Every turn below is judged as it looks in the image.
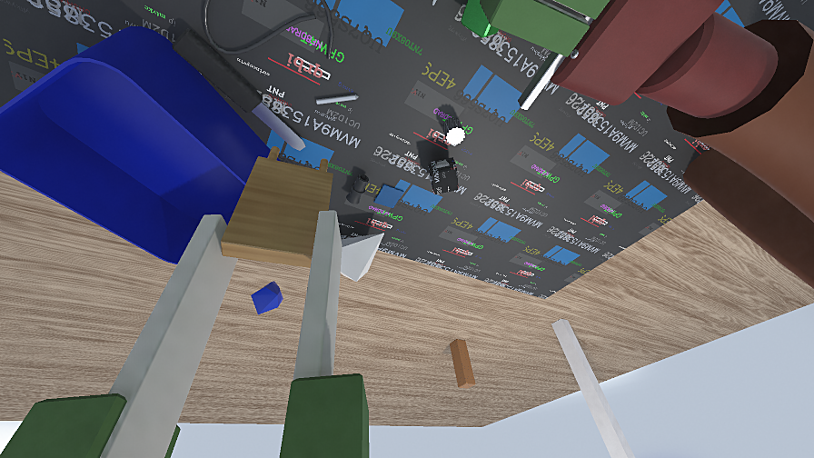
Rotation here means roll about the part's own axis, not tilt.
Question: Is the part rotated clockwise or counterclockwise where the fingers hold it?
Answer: Clockwise
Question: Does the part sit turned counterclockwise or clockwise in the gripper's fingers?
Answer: Clockwise
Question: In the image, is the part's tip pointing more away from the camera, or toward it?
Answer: Away
